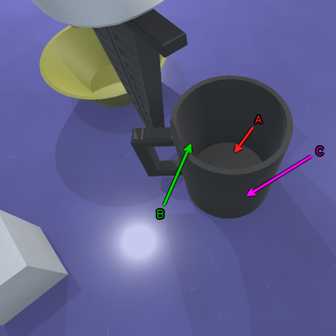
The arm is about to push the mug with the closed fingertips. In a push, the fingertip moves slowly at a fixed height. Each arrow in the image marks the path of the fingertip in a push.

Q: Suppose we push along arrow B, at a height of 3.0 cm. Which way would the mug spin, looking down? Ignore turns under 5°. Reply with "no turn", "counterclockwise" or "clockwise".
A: clockwise

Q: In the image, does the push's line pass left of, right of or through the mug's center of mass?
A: Left of it

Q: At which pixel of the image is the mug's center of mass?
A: (221, 158)
